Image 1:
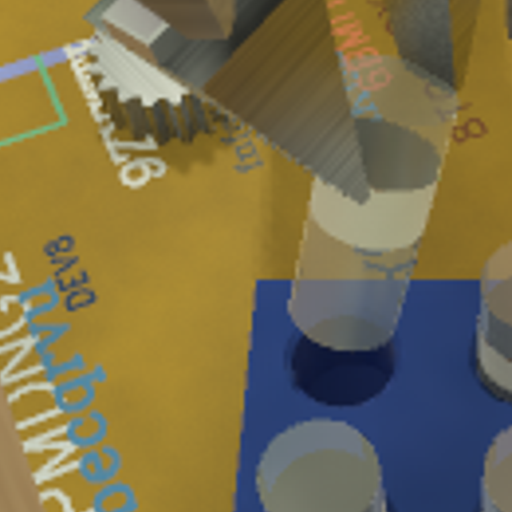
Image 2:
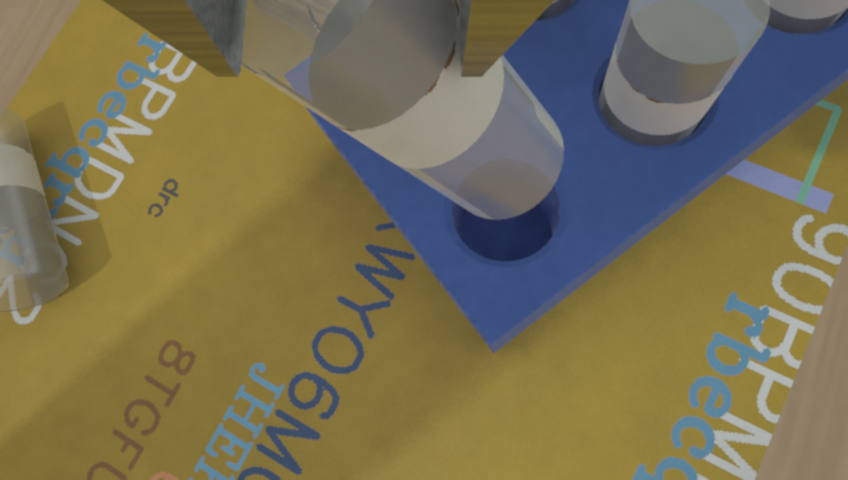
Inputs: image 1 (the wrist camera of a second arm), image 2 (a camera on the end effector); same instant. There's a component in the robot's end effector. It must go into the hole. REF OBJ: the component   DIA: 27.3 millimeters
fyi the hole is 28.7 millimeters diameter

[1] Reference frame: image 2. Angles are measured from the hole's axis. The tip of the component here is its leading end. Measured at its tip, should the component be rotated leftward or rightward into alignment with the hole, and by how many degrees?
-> Leftward, 22°
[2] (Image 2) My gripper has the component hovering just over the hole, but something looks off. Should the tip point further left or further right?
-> Further left.
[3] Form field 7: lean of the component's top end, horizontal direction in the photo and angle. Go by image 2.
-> Left, 22°
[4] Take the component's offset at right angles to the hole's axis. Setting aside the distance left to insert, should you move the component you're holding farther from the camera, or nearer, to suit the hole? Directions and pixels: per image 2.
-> Nearer
